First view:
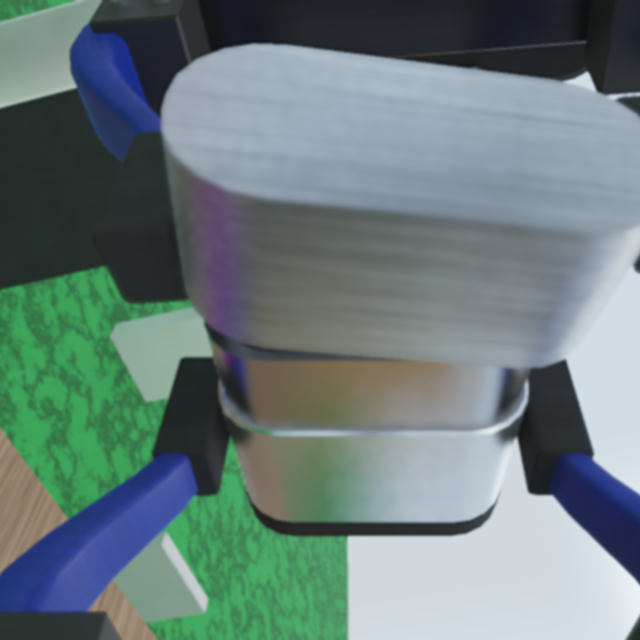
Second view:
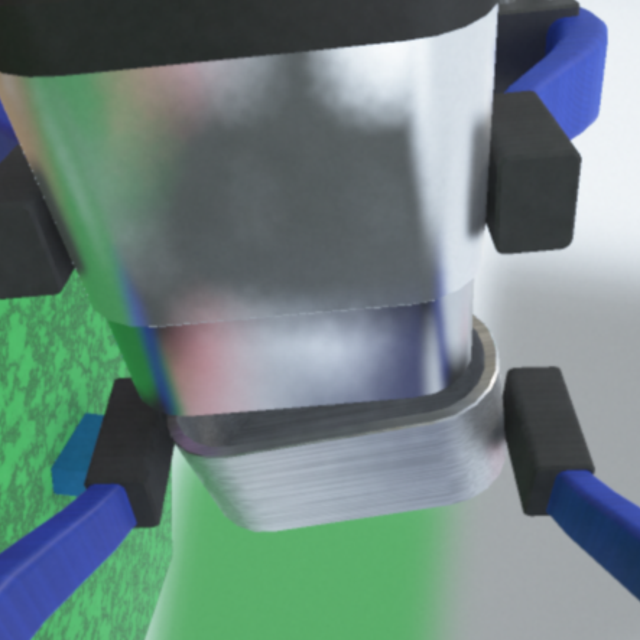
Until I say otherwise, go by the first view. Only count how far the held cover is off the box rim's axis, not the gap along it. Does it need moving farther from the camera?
Yes.
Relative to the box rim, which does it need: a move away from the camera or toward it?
away
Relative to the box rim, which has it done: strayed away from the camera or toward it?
toward
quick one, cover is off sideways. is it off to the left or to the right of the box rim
to the right
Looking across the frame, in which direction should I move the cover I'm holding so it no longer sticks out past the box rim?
To the left.
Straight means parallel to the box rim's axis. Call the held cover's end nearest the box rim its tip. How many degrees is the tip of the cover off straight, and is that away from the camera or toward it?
4°, away from the camera
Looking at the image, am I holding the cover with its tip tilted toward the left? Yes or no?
Yes
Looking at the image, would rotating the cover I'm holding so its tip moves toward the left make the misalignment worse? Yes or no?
Yes
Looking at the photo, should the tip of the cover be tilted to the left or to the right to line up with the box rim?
To the right.
